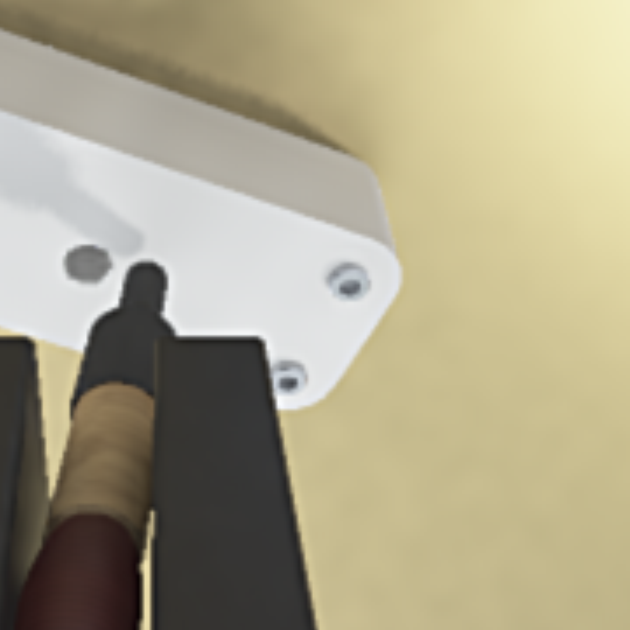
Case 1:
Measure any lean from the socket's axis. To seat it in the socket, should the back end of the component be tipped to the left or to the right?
right
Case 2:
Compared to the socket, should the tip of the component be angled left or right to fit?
Left.
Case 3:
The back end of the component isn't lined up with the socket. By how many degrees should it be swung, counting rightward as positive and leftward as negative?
+5.3°
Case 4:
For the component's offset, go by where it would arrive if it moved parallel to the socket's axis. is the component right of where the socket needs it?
yes
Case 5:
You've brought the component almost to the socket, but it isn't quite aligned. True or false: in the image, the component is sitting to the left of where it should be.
False
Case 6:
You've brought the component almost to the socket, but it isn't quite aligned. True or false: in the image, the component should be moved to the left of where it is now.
True
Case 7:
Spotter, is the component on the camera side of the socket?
Yes
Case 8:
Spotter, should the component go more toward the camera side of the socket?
No
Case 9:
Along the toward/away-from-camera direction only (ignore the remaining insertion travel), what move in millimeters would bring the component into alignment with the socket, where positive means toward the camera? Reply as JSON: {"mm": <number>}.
{"mm": -1.6}
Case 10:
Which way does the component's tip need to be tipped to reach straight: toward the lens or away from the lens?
Toward the lens, by 11.2°.
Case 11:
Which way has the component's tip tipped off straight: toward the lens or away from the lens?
Away from the lens, by 11.2°.
